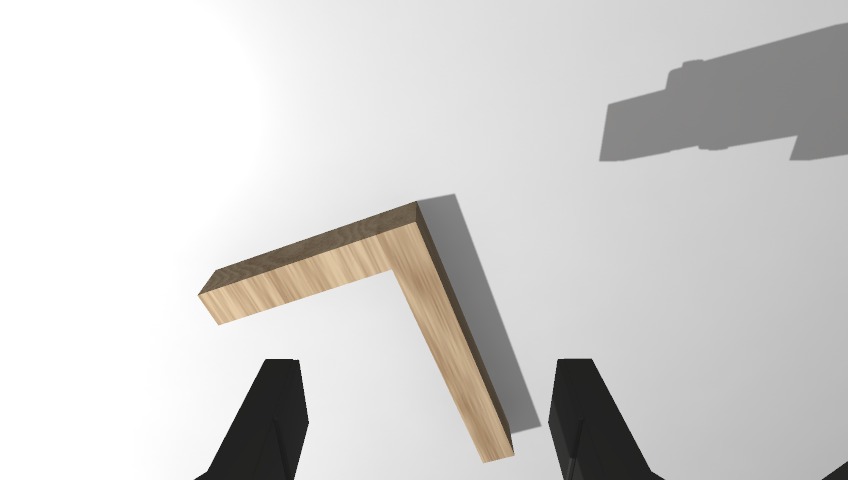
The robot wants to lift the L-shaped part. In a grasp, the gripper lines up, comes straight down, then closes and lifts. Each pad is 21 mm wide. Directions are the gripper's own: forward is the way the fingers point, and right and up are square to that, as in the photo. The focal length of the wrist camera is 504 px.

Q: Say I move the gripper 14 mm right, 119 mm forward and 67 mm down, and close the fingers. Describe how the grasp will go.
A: It's held firmly, and lifts cleanly.

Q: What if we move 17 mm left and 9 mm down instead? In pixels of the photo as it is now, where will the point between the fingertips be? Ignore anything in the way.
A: (360, 417)

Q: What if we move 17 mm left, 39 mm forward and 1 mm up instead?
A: (373, 297)
